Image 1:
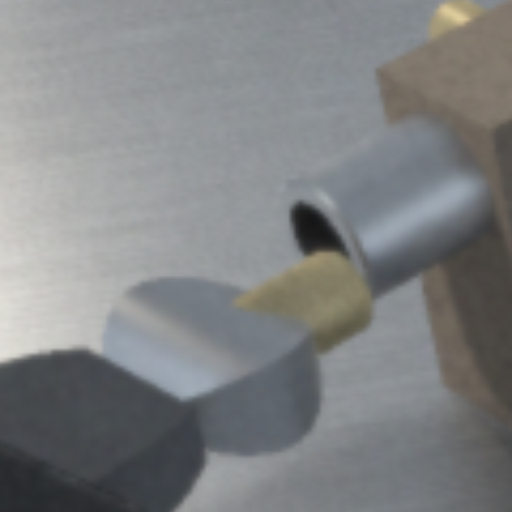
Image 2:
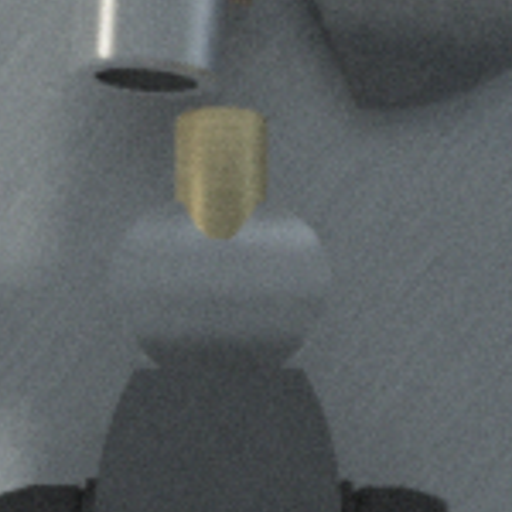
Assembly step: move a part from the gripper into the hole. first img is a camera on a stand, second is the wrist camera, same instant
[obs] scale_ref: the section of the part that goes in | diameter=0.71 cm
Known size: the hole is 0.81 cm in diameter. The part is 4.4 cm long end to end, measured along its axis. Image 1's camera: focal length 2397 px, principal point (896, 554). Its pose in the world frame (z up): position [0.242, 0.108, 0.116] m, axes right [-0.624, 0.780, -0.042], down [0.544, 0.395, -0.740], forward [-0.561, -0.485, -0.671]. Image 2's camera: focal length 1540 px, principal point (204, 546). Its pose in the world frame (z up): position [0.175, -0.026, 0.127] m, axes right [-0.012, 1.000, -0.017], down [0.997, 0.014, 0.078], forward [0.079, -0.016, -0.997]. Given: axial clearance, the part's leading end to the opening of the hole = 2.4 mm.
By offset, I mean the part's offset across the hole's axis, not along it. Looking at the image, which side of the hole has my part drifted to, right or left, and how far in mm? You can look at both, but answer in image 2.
Right, 6.1 mm
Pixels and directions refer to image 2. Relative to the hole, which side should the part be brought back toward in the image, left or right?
Left
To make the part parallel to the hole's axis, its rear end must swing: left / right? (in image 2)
Left
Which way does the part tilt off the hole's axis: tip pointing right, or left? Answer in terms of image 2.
Left
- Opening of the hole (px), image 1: (322, 246)
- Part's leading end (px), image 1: (344, 289)
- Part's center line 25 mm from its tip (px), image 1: (87, 437)
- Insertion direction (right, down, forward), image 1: [0.67, -0.52, 0.53]
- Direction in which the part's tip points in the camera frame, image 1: [0.62, -0.50, 0.60]
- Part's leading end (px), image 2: (221, 118)
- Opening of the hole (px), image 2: (146, 80)
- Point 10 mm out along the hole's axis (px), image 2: (136, 211)
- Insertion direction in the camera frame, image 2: [0.08, -0.99, -0.08]
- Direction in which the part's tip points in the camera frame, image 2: [0.01, -1.00, -0.02]
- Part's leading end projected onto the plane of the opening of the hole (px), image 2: (224, 87)
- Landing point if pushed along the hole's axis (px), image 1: (368, 275)
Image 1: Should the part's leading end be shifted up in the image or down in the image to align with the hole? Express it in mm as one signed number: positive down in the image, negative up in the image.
-3.8
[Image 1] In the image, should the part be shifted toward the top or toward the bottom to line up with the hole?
Toward the top
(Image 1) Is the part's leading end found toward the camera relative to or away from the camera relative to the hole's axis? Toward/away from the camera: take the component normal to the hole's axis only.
Toward
